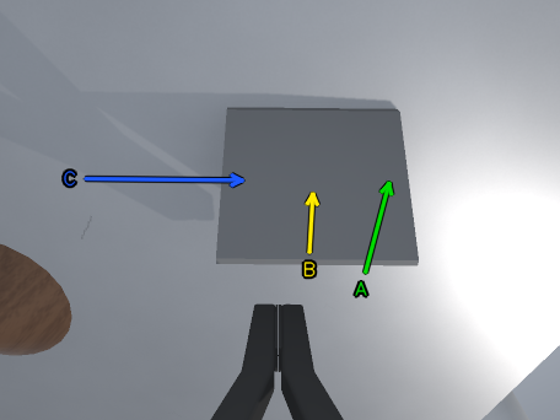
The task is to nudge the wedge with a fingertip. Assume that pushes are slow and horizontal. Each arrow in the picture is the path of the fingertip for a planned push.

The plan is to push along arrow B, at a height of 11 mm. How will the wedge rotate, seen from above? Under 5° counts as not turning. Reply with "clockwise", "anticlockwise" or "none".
none
